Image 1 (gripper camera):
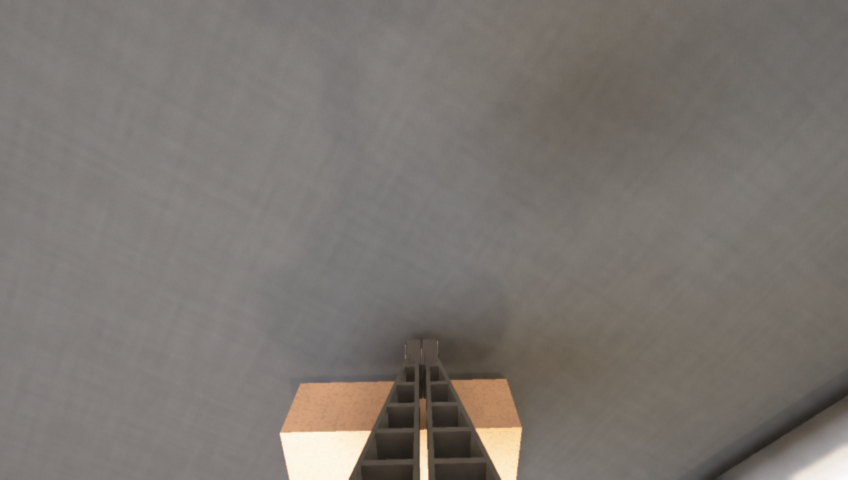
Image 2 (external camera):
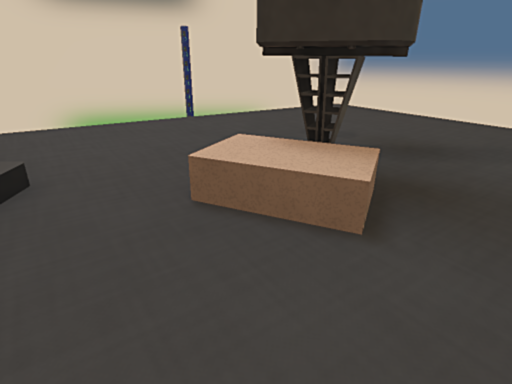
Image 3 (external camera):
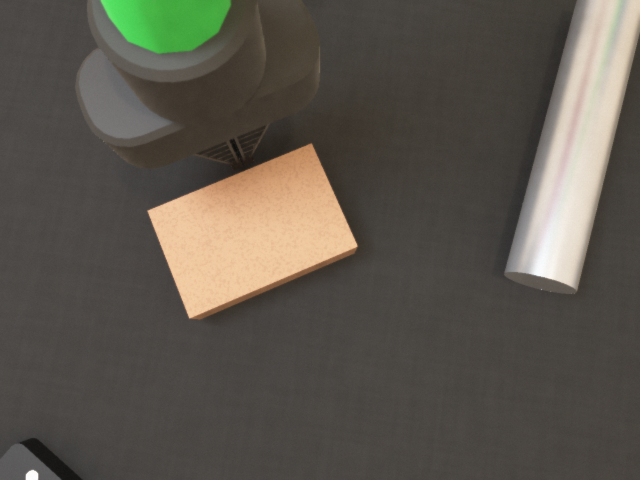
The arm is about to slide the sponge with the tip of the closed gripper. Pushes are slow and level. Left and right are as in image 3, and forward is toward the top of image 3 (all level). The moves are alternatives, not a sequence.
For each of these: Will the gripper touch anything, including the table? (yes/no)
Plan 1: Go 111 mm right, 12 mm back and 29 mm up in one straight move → yes
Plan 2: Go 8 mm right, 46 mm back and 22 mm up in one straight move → yes
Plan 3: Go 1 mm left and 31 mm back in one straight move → yes
